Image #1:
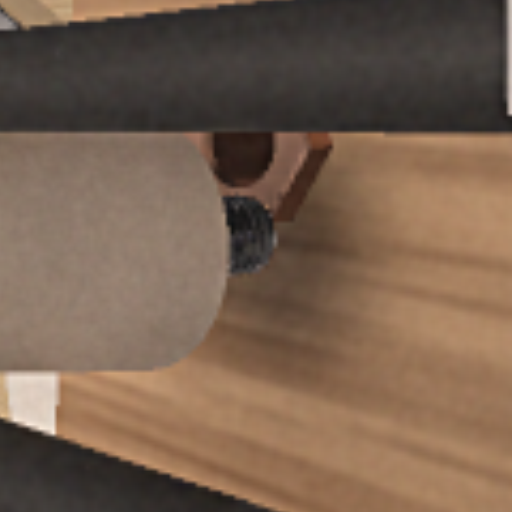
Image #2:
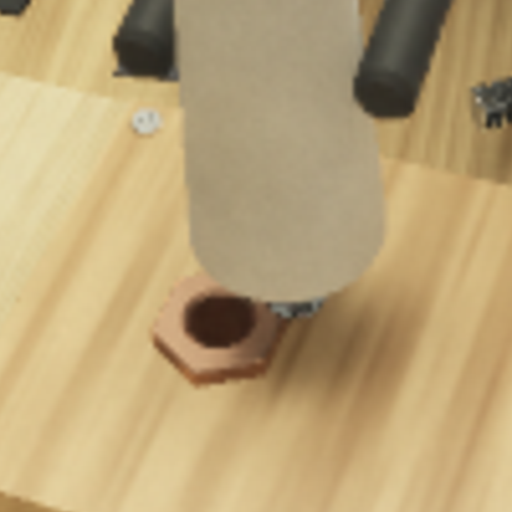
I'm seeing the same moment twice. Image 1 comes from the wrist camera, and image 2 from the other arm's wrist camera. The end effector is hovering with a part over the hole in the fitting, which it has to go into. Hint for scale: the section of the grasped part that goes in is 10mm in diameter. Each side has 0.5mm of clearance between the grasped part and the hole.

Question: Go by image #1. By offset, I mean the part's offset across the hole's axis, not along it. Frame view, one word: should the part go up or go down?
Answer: up
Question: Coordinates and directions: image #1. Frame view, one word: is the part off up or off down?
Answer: down
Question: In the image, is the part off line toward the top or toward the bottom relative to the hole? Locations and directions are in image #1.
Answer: Toward the bottom
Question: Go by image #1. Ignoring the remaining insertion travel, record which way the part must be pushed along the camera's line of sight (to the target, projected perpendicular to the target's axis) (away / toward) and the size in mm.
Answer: Away, 4.1 mm
